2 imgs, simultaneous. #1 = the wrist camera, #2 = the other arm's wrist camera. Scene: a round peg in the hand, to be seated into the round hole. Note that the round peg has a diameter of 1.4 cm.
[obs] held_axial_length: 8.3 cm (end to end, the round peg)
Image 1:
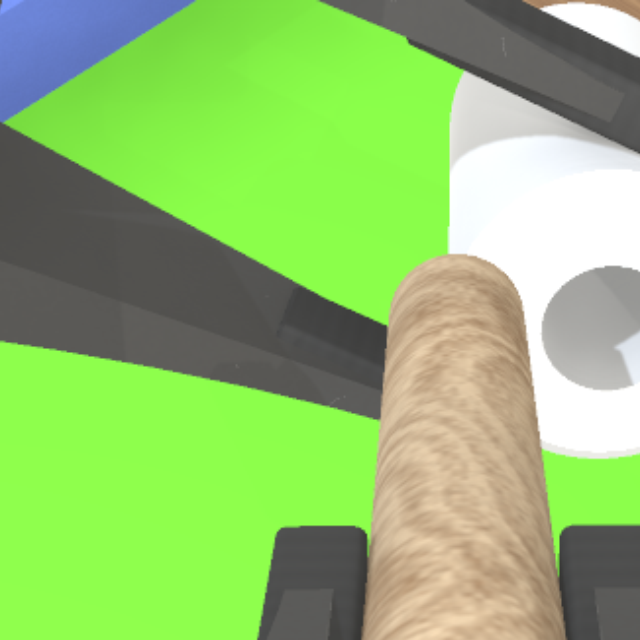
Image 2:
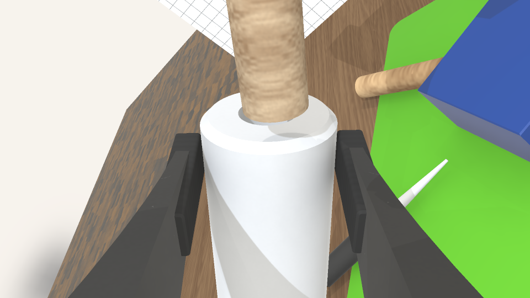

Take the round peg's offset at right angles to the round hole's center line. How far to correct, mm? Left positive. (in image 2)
1.8 mm

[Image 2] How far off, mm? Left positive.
-1.8 mm

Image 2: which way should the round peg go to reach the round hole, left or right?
left

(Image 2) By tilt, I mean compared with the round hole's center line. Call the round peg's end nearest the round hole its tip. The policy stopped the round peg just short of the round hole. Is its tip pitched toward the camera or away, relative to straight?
Its tip is pitched away from the camera.

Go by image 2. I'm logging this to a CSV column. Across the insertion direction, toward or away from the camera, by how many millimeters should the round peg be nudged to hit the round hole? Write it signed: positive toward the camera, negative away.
-17.8

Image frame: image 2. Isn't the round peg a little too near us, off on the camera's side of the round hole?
Yes

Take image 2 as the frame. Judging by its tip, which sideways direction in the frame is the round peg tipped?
Right

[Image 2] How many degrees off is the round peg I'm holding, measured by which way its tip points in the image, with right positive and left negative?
5.1°
